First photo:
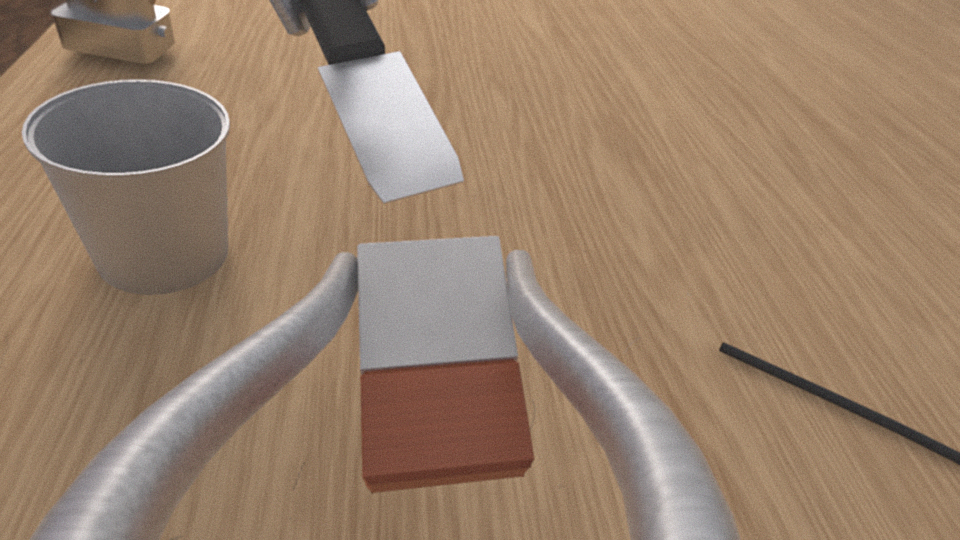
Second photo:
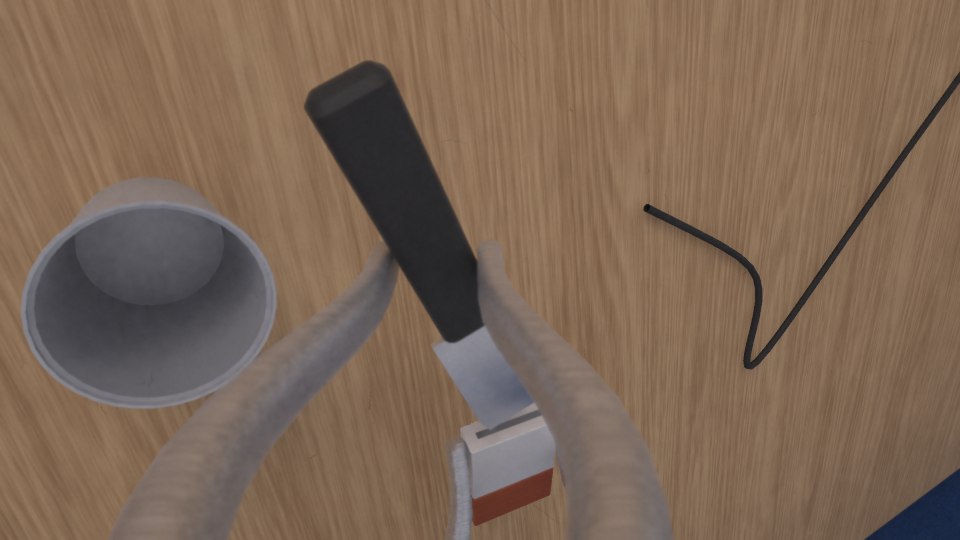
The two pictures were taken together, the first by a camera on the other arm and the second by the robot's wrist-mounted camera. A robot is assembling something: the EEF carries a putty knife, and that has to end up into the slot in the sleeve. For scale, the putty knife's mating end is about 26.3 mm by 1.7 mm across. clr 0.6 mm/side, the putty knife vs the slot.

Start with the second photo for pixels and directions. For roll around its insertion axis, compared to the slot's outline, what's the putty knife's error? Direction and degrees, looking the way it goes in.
Counterclockwise 3°

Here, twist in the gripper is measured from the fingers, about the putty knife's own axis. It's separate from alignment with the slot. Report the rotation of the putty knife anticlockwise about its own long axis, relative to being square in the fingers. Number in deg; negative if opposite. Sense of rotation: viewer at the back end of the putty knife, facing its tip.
26

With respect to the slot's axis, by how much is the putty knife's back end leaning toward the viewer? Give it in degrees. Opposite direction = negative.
7

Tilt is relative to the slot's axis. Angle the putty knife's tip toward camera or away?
toward

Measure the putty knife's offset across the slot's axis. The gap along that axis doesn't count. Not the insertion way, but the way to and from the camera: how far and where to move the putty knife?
5.2 mm farther from the camera

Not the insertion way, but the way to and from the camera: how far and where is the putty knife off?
5.2 mm too close to the camera

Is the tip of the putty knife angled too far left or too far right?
Too far right
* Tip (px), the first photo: (424, 192)
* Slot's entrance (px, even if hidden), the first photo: (429, 251)
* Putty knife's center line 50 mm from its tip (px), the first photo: (364, 71)
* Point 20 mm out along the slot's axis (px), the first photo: (423, 191)
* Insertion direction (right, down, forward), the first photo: [0.12, 0.86, -0.50]
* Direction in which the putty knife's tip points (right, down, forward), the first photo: [0.41, 0.80, -0.45]
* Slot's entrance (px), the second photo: (510, 423)
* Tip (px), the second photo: (517, 411)
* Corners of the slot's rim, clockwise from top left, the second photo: (475, 432), (540, 408), (544, 414), (478, 439)
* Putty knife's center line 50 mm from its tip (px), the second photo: (475, 332)
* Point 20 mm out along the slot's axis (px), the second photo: (511, 391)
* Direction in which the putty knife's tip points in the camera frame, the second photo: [0.30, 0.64, 0.71]
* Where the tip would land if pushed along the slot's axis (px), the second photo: (516, 435)
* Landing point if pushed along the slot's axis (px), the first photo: (428, 239)
